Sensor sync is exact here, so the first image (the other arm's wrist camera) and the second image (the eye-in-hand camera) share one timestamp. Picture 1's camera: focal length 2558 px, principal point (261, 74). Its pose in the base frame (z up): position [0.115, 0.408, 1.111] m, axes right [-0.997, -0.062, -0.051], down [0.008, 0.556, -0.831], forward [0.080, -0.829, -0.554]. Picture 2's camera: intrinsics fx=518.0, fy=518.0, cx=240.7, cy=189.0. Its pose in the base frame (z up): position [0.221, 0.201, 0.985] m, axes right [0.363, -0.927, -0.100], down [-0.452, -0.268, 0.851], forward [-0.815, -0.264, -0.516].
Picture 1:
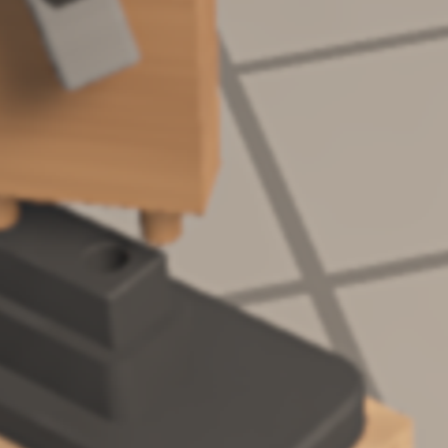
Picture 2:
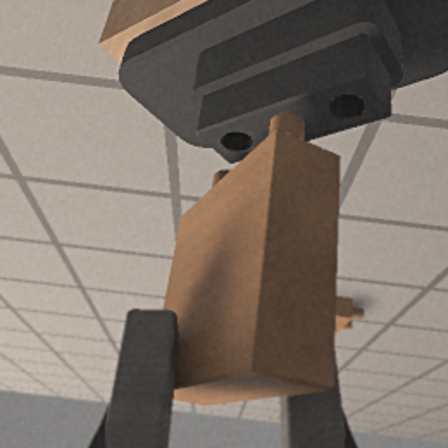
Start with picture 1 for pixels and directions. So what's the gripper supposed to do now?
Roll the held block 28° clockwise, as seen from its back end. Shift the held block 3.9 mm left and 4.3 mm farther from the camera. Then guide it straight in.

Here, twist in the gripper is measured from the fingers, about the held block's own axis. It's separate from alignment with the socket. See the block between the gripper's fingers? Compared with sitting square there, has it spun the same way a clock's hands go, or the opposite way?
It has spun the same way as a clock's hands, by 26°.
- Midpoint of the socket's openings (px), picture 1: (44, 229)
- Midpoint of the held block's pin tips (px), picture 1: (78, 227)
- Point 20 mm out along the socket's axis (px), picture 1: (26, 84)
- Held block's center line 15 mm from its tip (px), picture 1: (71, 118)
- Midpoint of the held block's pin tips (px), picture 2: (255, 150)
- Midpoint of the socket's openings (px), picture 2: (288, 126)
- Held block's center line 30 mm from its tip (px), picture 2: (230, 343)
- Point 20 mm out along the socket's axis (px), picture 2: (280, 244)
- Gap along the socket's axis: 2.8 mm
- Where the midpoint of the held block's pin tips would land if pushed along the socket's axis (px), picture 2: (256, 136)
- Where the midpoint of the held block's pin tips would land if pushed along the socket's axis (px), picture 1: (81, 247)
